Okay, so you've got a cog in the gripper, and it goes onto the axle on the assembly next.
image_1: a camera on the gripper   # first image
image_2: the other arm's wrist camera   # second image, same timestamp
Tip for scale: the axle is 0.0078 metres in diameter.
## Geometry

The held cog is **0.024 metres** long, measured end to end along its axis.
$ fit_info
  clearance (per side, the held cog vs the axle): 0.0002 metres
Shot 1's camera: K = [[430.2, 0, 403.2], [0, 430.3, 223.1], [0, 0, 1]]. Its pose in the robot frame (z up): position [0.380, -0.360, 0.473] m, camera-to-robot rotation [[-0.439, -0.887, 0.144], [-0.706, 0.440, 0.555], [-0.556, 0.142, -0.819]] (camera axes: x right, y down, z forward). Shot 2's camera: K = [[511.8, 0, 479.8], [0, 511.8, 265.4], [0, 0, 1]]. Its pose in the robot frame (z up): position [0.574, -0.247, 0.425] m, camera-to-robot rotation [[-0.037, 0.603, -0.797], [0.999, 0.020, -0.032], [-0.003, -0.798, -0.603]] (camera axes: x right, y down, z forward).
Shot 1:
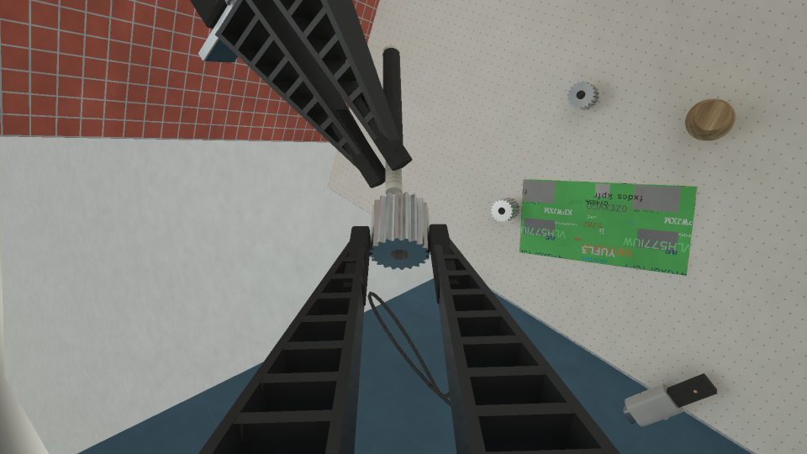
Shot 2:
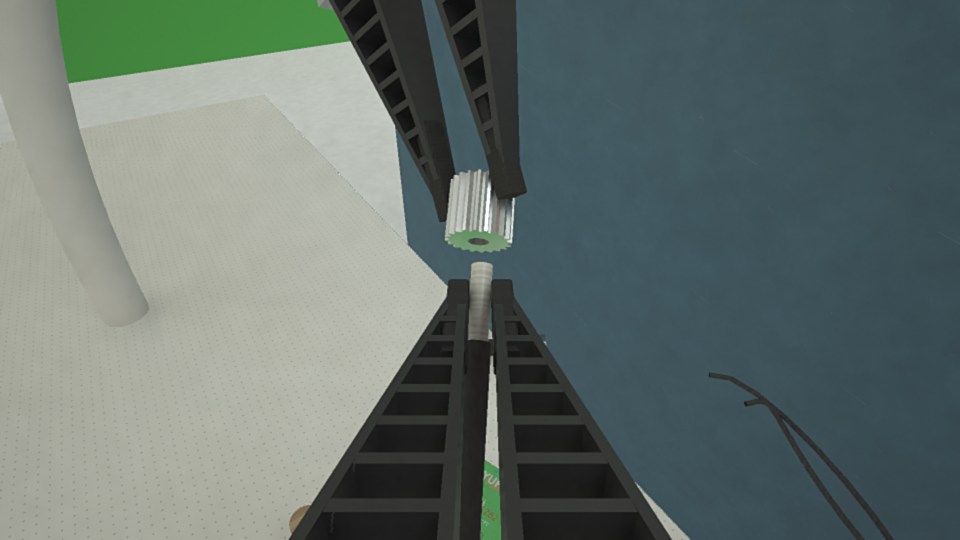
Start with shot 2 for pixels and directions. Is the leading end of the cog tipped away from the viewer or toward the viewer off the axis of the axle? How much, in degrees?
Away, 2 deg
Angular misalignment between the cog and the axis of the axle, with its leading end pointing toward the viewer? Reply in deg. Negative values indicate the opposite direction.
-2
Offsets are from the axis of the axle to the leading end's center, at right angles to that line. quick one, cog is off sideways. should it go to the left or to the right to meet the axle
to the right
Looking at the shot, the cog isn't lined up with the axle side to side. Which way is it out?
Left
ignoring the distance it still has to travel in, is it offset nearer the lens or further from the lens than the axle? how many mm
further from the lens, 2 mm
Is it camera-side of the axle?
No.
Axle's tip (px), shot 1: (394, 192)
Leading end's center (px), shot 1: (400, 209)
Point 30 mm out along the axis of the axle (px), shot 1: (395, 248)
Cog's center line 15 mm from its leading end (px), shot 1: (399, 237)
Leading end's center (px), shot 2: (478, 241)
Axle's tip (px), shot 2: (482, 265)
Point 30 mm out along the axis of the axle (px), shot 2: (487, 192)
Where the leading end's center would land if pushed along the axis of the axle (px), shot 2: (476, 266)
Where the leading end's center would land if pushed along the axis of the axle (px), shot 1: (399, 191)
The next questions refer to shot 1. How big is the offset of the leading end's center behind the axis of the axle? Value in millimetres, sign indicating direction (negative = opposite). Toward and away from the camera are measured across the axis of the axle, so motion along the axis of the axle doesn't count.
0
